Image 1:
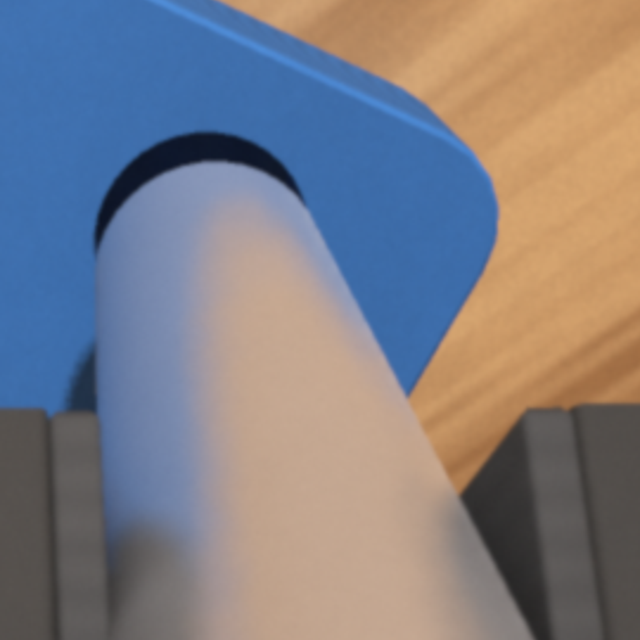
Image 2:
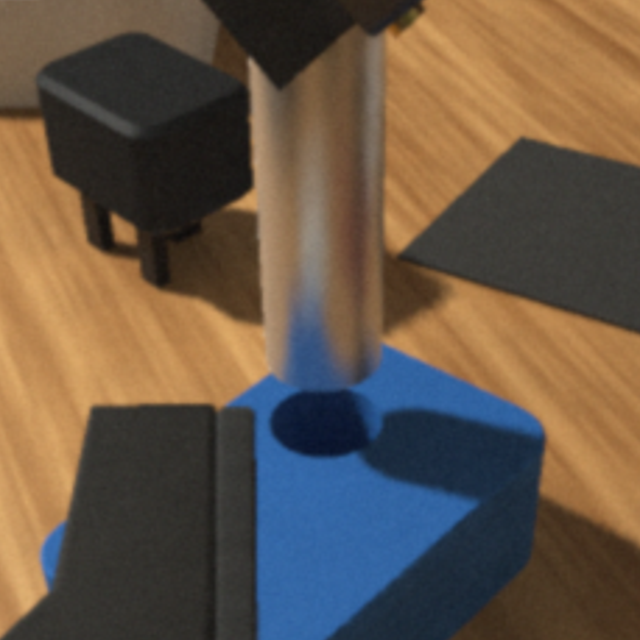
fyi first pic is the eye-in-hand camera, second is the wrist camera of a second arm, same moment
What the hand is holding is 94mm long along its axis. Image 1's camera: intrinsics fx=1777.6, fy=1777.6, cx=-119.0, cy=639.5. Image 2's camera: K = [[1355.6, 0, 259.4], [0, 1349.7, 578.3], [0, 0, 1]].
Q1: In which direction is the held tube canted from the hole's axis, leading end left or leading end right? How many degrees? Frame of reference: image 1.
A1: 0.6° left
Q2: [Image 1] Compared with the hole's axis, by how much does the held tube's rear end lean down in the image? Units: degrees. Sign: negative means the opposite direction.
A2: 0.0
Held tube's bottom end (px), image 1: (208, 277)
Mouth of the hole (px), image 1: (200, 240)
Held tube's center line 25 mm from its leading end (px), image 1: (230, 363)
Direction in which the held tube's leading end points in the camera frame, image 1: [0.10, -0.43, 0.90]
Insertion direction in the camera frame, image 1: [0.11, -0.43, 0.90]
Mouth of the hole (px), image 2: (325, 421)
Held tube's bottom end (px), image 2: (323, 356)
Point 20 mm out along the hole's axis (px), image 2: (323, 326)
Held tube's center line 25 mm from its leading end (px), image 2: (321, 222)
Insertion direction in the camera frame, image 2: [0.05, 0.70, 0.72]
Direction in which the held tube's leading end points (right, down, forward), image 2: [0.05, 0.70, 0.71]
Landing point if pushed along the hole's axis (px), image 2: (325, 421)
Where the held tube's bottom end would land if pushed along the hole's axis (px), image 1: (200, 239)
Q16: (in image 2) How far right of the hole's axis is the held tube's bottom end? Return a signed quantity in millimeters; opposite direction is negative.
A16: -0.1
